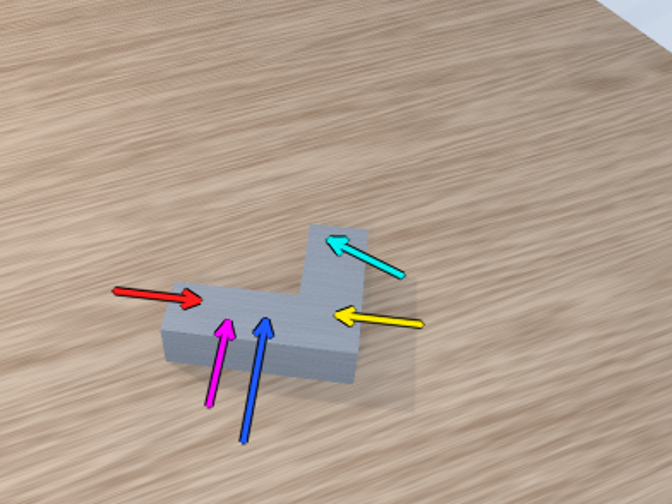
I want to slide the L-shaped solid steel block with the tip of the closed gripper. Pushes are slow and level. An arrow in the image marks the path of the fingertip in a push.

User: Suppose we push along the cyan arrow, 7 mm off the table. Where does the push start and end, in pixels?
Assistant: From (401, 275) to (330, 240)

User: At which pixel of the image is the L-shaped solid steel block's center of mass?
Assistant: (288, 312)

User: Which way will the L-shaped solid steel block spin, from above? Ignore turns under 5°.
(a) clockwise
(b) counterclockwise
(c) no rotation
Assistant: b
